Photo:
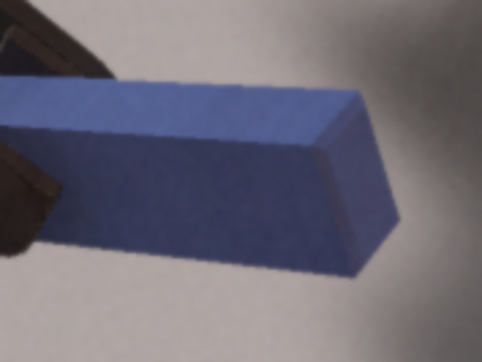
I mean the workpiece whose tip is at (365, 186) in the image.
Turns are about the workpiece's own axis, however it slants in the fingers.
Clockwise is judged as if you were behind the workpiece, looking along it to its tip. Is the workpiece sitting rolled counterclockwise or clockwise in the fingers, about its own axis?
Counterclockwise
